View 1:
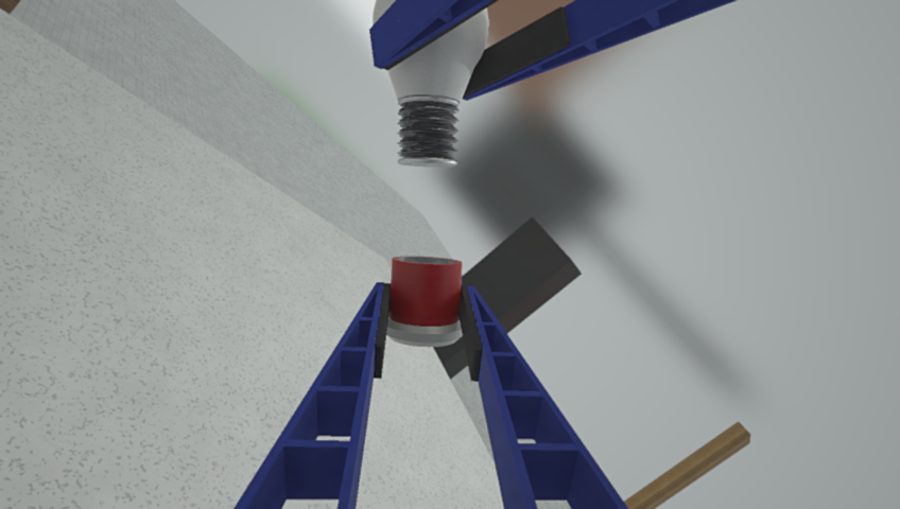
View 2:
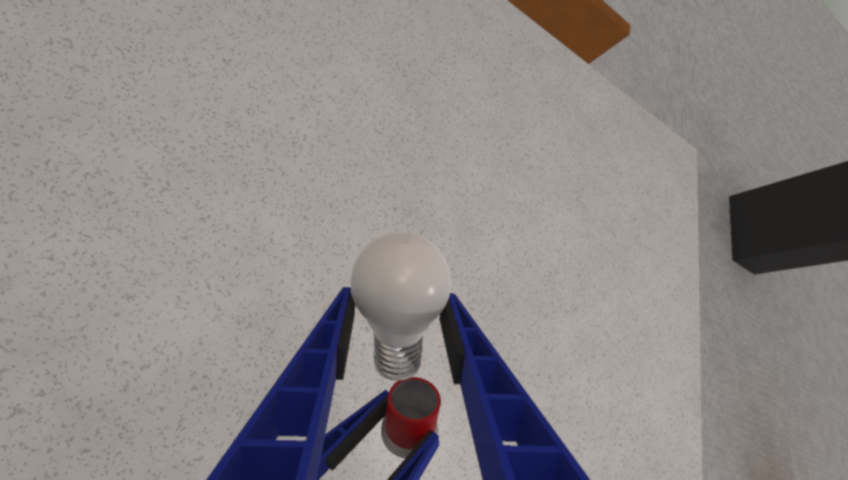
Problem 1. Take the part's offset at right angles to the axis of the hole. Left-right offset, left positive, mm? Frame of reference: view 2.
8.2 mm
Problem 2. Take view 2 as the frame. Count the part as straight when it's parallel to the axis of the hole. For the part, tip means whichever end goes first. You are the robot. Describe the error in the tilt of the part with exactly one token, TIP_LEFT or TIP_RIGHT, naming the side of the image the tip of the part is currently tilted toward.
TIP_RIGHT
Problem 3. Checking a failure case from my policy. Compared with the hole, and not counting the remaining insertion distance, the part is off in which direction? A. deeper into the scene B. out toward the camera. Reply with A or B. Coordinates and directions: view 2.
B
